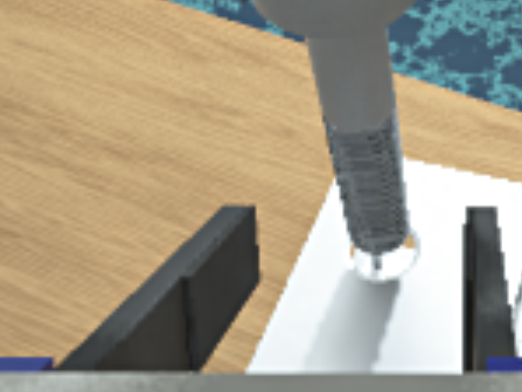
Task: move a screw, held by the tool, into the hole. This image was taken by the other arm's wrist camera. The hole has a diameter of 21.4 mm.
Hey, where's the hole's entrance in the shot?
(382, 247)

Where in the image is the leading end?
(379, 230)

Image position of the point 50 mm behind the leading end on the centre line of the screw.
(362, 126)

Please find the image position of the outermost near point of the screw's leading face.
(383, 254)

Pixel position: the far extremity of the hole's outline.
(378, 221)

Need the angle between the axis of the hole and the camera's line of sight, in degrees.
33 degrees

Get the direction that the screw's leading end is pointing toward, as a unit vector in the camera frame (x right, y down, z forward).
[0.01, 0.59, 0.81]

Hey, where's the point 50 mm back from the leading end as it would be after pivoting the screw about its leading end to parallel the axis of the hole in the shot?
(361, 126)
